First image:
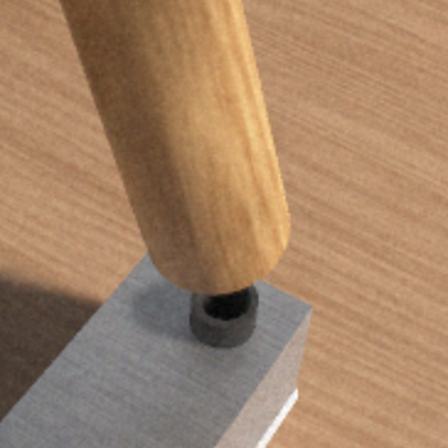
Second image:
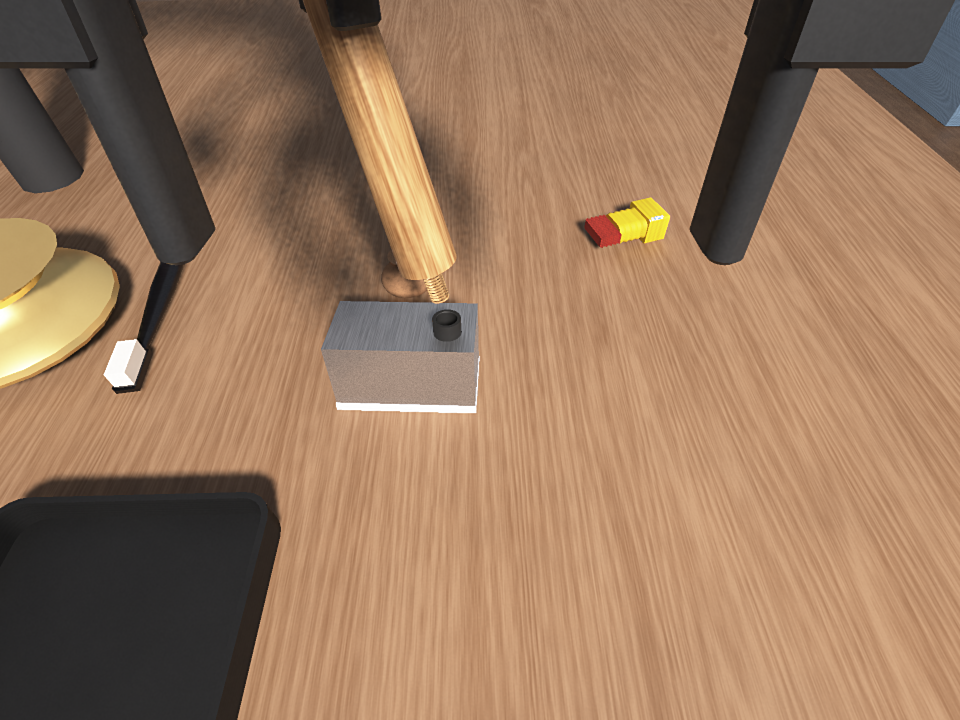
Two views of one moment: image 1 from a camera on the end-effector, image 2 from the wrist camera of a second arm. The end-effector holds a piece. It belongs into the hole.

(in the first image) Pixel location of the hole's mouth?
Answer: [224, 298]

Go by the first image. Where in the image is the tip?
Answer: [229, 272]

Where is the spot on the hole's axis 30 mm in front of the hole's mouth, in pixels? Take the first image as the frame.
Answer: [233, 194]

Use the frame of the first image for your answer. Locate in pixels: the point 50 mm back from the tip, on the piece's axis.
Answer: [182, 108]

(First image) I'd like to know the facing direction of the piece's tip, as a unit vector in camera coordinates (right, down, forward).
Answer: [0.19, 0.62, 0.76]

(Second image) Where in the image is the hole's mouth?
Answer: [446, 318]

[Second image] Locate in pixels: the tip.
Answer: [440, 298]

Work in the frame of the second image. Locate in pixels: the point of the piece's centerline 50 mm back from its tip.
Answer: [398, 179]

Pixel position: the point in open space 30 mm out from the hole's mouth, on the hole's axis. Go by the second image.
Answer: [442, 257]

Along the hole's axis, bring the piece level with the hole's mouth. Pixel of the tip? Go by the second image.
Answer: [442, 320]

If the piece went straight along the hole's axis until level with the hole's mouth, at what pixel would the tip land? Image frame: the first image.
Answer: [226, 309]

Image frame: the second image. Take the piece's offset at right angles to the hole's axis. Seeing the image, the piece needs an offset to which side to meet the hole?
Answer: The right

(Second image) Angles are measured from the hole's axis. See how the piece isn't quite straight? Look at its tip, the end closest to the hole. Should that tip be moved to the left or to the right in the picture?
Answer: Left

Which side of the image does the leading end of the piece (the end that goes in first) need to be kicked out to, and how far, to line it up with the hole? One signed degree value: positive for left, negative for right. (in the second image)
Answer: 13°

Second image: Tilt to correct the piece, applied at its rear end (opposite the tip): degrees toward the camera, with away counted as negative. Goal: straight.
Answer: 5°

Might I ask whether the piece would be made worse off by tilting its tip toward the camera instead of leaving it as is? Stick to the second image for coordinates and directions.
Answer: Yes

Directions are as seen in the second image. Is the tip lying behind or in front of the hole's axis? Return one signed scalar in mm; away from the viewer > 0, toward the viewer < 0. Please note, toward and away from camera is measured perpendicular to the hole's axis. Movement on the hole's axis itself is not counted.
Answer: -1

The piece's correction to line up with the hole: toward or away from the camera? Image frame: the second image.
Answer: Away
